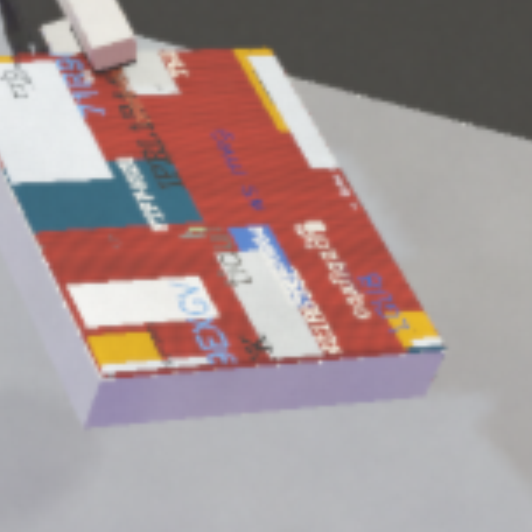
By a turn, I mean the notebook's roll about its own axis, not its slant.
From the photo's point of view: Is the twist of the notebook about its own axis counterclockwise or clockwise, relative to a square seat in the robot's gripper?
clockwise
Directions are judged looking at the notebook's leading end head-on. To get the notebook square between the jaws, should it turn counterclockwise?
yes
